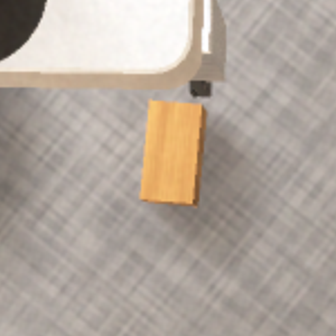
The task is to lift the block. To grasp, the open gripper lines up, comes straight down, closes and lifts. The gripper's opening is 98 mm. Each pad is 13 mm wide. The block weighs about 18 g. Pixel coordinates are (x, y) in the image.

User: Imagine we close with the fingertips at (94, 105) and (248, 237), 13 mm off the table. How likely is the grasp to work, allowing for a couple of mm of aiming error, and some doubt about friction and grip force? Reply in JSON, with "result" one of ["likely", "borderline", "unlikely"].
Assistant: {"result": "likely"}
